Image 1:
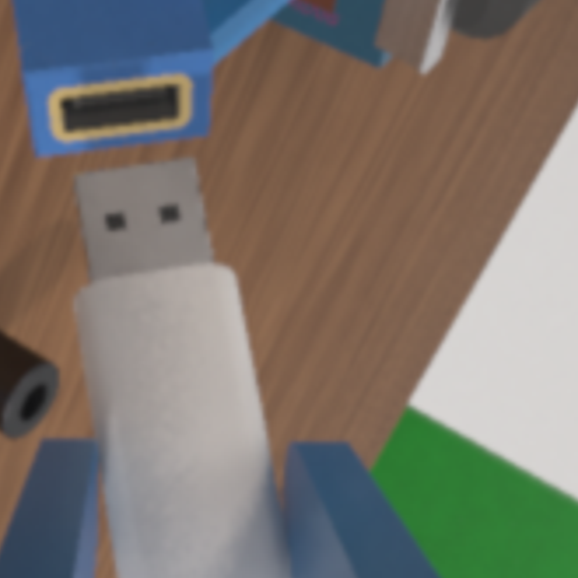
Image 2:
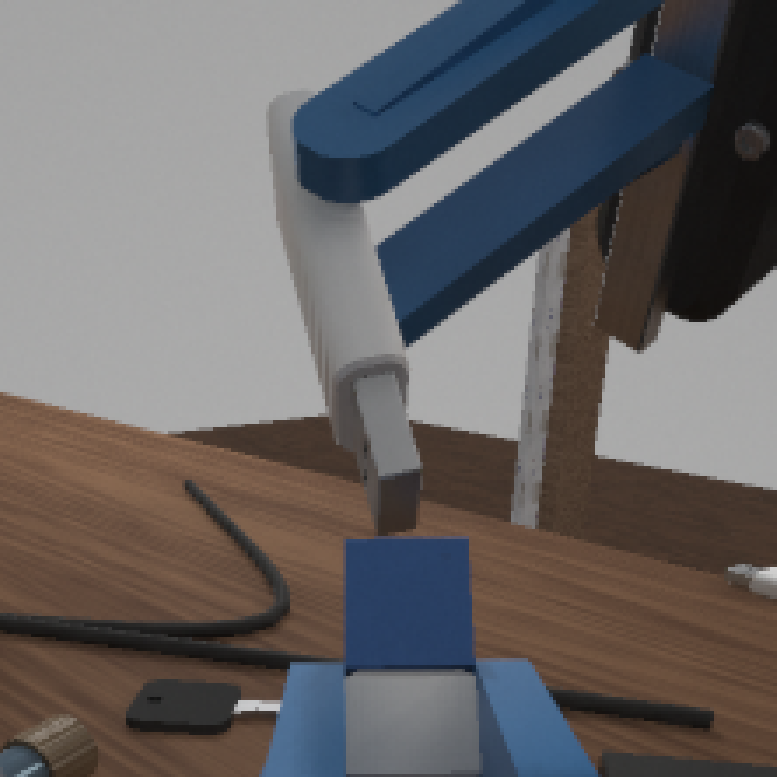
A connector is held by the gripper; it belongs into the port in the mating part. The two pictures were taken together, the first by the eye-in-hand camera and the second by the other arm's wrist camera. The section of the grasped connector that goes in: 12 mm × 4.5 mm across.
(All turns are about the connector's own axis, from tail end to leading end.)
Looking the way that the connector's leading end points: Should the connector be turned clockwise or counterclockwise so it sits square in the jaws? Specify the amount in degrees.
Counterclockwise, 1°
